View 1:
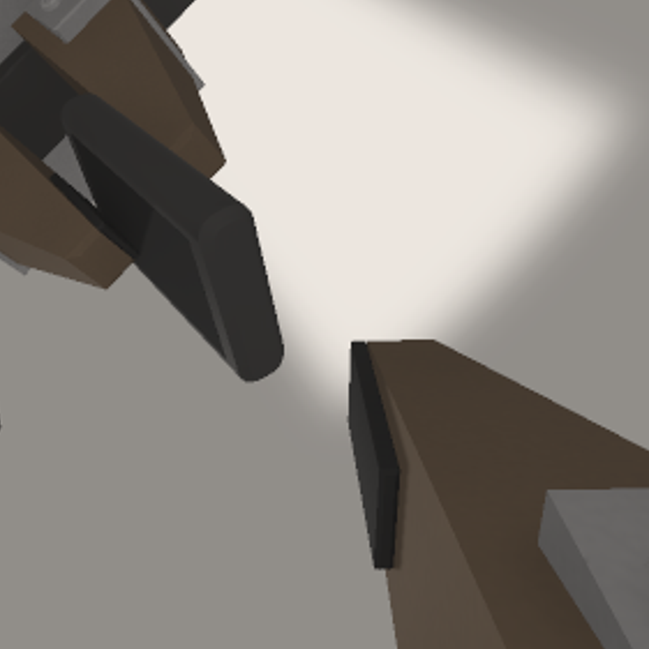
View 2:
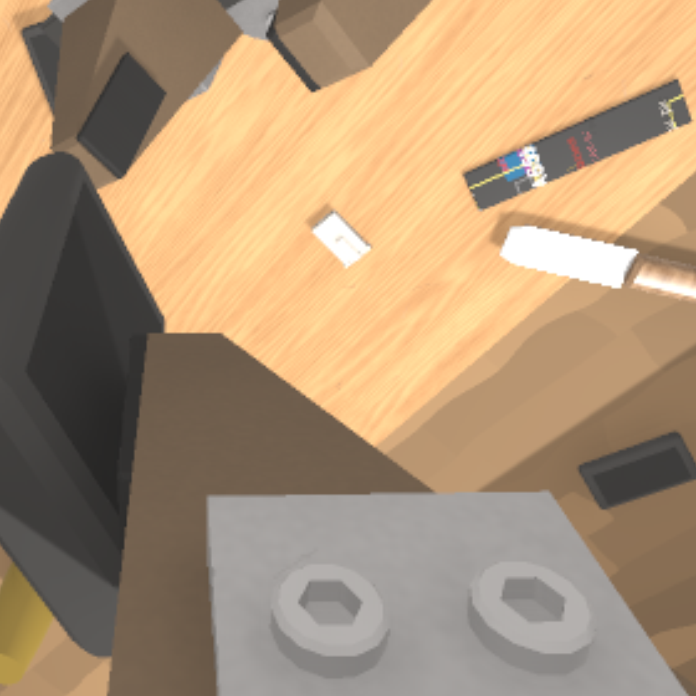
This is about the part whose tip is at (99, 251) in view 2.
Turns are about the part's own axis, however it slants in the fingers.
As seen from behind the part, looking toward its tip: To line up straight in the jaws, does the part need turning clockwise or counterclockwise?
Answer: clockwise
